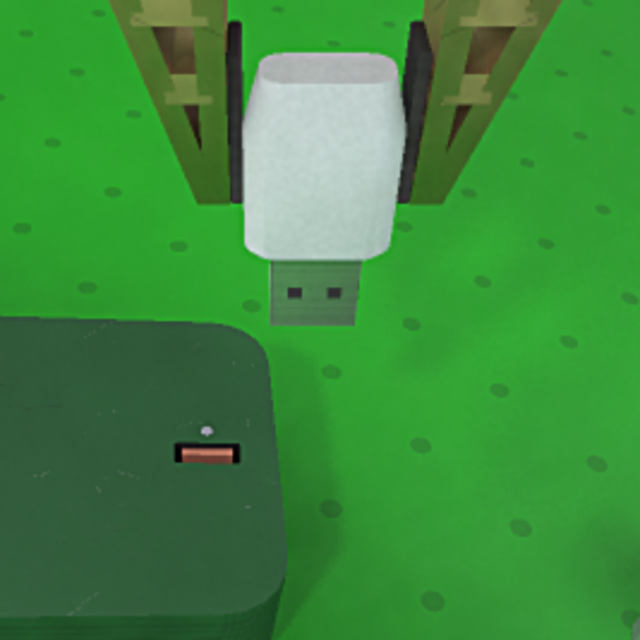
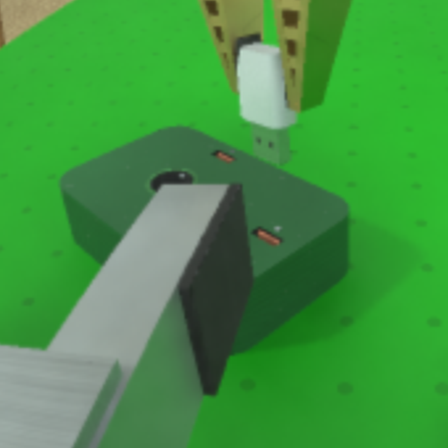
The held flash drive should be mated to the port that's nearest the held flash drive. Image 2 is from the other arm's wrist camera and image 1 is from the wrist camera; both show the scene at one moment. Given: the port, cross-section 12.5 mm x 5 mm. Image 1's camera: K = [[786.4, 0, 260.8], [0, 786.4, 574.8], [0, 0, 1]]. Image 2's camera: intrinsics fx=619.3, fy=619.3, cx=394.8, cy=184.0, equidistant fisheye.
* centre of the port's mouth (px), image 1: [207, 453]
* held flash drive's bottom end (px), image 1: [311, 317]
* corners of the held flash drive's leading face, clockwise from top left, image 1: [269, 306], [352, 306], [354, 327], [269, 327]
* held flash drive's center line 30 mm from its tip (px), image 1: [326, 94]
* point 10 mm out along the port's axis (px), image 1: [209, 415]
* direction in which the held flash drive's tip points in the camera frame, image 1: [0.00, 0.55, 0.83]
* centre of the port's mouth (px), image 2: [266, 236]
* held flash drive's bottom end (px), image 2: [272, 158]
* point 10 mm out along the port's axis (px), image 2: [265, 212]
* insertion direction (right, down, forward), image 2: [-0.05, 0.86, 0.51]
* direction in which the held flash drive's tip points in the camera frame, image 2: [0.00, 0.89, 0.45]
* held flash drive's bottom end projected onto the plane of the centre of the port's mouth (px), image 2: [278, 262]
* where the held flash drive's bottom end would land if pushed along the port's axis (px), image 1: [281, 485]
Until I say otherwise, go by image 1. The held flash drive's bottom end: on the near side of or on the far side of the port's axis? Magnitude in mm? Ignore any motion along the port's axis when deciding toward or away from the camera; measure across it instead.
near side, 5.6 mm
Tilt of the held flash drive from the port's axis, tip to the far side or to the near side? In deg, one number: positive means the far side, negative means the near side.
-1
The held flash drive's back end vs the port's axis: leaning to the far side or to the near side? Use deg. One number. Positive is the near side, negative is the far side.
-1
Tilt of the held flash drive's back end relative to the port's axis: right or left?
left
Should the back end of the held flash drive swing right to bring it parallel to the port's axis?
yes
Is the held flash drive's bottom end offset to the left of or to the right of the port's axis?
right
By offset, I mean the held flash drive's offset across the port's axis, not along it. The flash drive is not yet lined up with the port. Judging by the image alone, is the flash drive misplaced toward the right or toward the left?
Toward the right
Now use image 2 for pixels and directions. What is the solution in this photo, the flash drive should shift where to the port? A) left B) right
A
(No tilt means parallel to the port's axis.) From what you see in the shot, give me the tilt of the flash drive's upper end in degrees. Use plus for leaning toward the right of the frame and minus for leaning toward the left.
-2°
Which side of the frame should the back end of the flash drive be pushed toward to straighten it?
Right
